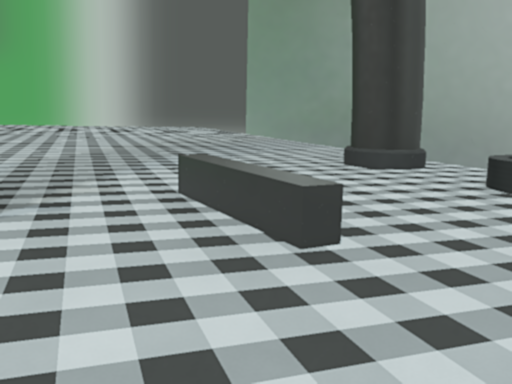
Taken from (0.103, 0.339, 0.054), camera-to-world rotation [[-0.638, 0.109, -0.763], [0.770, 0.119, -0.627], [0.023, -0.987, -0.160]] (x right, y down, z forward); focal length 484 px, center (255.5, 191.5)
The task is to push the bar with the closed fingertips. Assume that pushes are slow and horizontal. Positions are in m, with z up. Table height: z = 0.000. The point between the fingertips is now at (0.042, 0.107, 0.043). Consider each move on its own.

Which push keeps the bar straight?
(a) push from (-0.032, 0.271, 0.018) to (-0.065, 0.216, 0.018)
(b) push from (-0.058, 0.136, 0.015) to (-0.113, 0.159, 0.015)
(a)

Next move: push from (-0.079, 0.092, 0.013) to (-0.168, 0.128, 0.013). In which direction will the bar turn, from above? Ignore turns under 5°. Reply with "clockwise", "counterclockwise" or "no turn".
clockwise

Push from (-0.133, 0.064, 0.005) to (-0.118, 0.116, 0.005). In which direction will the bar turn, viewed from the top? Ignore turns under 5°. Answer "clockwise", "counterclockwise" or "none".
none

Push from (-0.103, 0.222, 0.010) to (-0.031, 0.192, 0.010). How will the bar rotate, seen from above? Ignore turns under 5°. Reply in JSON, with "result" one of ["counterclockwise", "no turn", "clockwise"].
{"result": "clockwise"}

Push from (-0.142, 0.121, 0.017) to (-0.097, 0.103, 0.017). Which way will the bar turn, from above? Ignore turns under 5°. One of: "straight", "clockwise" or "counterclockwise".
counterclockwise

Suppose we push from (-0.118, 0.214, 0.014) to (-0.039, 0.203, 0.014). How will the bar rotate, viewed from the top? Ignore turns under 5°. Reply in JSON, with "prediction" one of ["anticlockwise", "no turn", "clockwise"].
{"prediction": "clockwise"}

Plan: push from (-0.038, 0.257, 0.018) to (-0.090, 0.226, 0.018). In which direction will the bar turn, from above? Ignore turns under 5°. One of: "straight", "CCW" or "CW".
CCW

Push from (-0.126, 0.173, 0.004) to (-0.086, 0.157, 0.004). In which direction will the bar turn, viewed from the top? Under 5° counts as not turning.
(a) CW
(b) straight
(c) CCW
c

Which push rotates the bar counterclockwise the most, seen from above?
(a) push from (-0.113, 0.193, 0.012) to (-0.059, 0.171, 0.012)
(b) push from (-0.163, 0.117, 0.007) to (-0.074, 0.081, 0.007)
(b)

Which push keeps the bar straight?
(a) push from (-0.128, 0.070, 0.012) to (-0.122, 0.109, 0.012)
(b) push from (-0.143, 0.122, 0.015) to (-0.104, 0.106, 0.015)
(a)

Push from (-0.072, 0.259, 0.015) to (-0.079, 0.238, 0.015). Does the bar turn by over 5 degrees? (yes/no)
no

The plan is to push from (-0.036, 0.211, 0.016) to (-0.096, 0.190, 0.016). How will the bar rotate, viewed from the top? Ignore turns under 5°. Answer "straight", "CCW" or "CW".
CCW
